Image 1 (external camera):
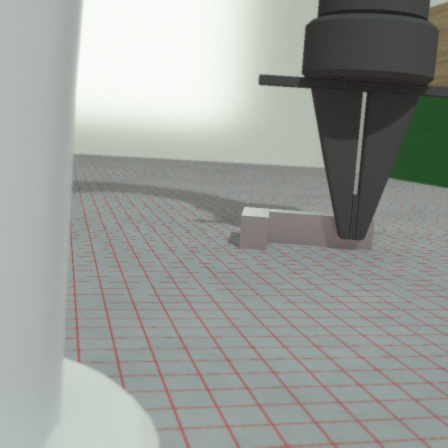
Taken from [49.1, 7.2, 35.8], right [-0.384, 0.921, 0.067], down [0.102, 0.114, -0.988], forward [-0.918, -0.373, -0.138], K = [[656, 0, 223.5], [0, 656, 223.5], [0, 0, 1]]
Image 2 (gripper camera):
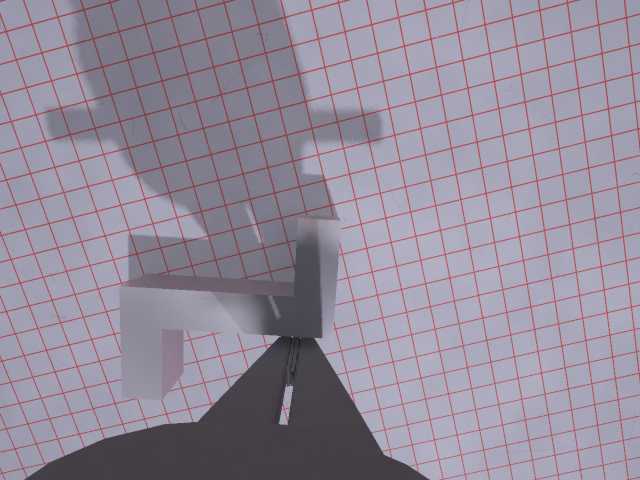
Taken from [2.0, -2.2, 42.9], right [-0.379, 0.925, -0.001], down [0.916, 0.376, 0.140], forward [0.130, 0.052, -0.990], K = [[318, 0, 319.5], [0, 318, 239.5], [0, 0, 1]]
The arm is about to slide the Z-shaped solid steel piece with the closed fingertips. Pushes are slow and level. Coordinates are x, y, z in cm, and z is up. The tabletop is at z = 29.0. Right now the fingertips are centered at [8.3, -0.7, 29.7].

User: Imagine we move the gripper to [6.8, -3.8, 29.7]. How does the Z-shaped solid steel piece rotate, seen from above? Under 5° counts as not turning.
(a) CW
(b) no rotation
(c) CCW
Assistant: c

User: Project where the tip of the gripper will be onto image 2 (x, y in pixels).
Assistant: [241, 285]
